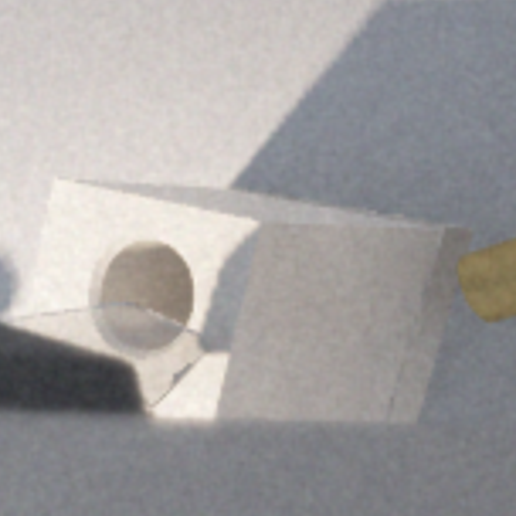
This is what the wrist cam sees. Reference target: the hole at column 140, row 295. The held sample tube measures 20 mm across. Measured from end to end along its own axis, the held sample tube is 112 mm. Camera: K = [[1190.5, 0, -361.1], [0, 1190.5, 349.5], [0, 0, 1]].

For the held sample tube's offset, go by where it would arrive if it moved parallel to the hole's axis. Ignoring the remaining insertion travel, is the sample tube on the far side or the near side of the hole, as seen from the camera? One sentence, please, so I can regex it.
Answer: It is on the near side.

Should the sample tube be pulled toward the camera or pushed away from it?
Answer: pushed

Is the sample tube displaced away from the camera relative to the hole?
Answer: No

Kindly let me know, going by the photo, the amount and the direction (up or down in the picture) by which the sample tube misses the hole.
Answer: Down, 9.7 mm

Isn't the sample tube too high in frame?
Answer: No

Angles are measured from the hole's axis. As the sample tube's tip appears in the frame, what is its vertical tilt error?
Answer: Tip tilted up
